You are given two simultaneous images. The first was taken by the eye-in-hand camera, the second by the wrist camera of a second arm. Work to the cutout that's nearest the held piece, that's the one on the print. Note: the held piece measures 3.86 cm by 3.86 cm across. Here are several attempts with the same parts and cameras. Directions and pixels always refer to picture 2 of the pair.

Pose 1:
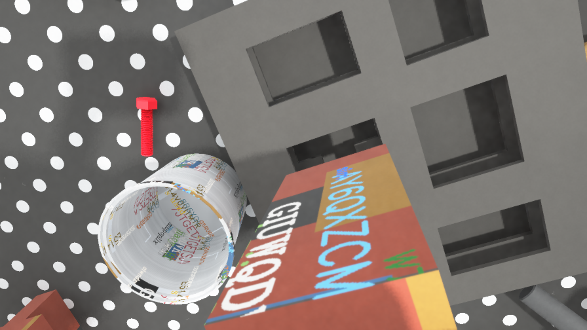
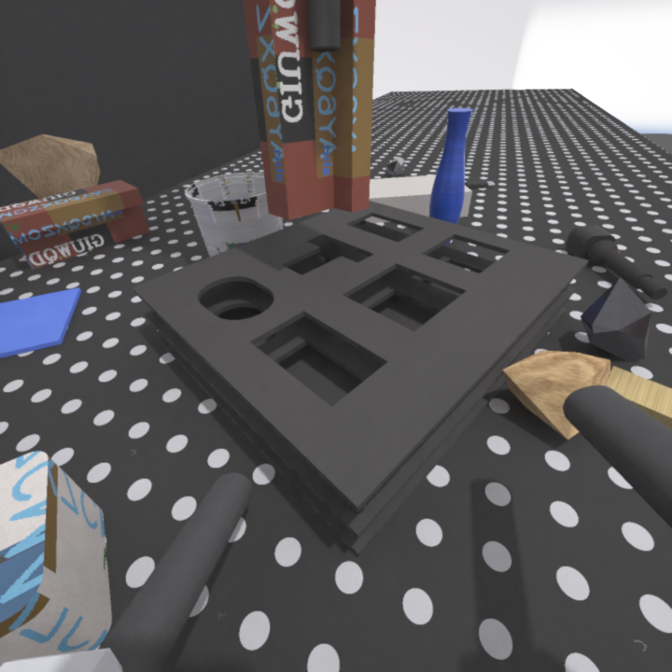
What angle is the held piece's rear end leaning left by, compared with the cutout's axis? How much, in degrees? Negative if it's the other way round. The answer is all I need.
-2
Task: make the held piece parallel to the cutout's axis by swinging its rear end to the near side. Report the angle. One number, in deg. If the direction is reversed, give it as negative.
5
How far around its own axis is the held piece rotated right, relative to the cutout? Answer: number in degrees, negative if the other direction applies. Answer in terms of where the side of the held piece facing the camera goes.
0
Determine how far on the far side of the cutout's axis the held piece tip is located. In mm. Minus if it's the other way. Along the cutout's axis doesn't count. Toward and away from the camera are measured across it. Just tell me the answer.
-2.3
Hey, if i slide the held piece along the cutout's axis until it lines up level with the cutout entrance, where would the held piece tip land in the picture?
(315, 258)
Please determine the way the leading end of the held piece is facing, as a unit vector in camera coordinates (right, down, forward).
[0.02, 0.84, 0.55]
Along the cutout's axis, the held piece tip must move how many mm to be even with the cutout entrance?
26.1 mm

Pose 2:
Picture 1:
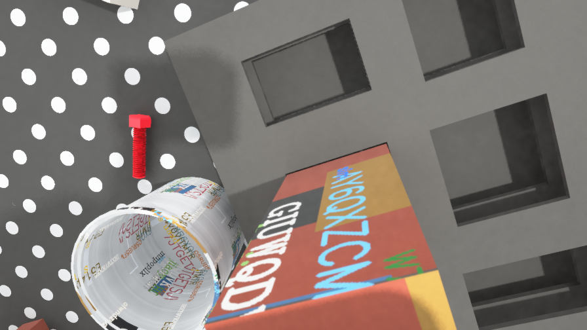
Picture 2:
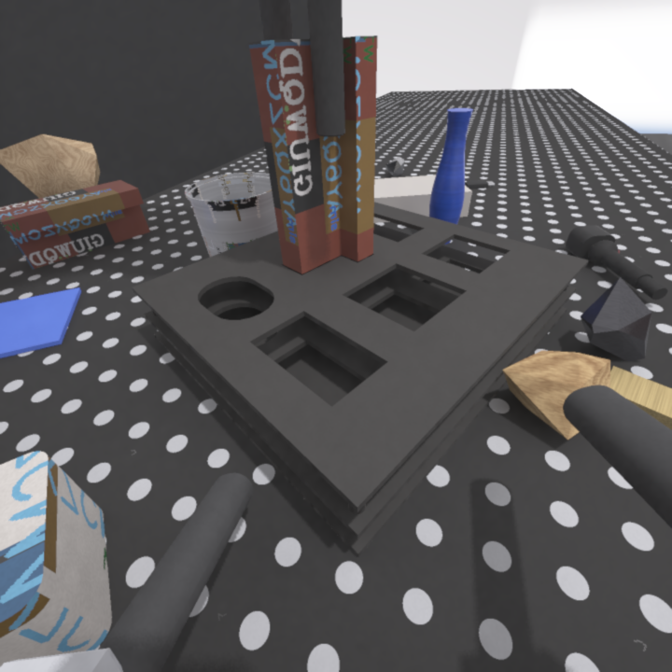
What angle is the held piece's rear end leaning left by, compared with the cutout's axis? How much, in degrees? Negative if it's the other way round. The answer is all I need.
0
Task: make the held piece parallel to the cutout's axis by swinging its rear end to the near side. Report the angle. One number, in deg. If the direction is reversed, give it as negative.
0
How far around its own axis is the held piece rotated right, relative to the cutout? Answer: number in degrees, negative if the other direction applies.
0
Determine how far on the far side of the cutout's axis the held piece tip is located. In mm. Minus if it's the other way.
0.0
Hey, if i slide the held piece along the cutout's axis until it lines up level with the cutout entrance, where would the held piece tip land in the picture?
(321, 256)
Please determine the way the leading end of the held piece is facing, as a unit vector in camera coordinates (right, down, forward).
[0.05, 0.79, 0.62]
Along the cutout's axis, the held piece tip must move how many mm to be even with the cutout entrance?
0.2 mm

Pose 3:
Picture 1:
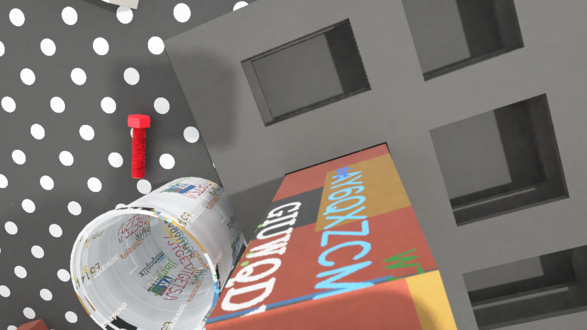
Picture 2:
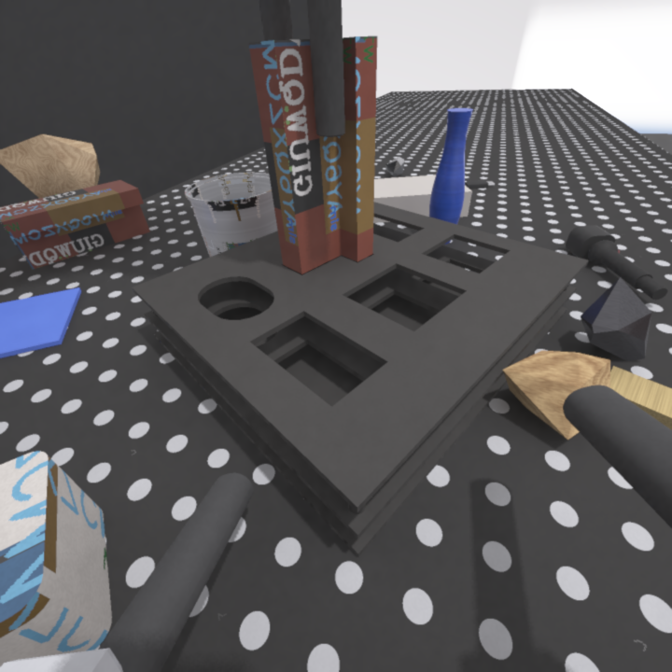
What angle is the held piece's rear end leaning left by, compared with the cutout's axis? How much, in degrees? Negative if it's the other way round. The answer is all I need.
0
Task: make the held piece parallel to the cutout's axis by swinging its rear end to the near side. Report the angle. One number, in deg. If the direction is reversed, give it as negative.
0
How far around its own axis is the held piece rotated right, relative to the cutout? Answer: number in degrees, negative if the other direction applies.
0
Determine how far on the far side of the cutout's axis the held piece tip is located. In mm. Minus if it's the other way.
0.0
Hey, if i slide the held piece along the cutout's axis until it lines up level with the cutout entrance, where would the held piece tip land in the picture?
(320, 256)
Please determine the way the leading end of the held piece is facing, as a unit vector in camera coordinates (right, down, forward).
[0.05, 0.78, 0.62]
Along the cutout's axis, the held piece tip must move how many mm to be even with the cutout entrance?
0.1 mm

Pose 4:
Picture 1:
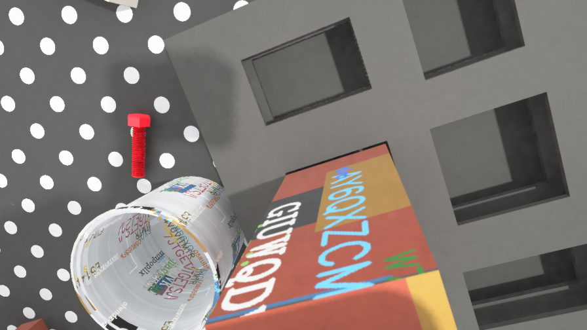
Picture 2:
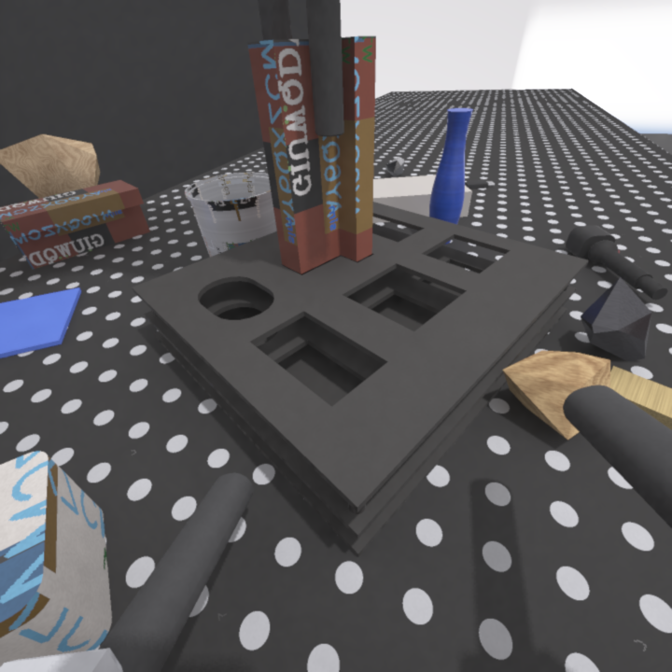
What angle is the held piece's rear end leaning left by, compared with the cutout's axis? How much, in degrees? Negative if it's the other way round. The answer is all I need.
0
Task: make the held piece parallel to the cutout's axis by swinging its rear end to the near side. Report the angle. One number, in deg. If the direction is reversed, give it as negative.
0
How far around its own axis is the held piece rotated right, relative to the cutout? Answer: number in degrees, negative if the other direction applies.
0
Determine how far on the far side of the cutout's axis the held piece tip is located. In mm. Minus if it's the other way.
0.1
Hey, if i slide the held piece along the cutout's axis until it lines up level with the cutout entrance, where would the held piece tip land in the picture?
(320, 255)
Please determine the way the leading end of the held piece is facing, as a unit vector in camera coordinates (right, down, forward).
[0.05, 0.79, 0.62]
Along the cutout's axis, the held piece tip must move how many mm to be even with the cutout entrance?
0.2 mm
